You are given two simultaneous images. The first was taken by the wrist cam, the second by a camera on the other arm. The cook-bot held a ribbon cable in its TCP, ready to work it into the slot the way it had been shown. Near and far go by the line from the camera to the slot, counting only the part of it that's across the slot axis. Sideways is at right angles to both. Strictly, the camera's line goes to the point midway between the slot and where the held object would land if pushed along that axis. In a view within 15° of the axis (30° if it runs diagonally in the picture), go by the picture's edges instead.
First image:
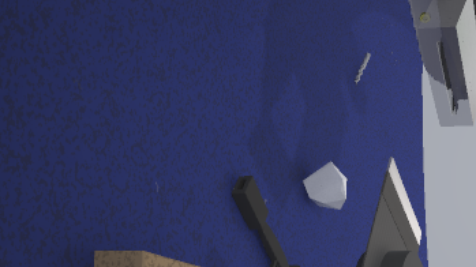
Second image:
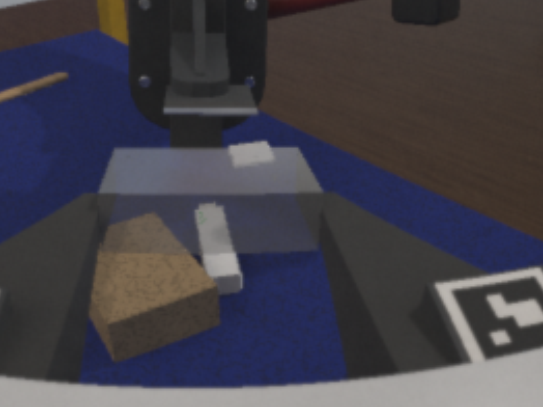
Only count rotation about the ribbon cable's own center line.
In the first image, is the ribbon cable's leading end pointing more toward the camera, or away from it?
away
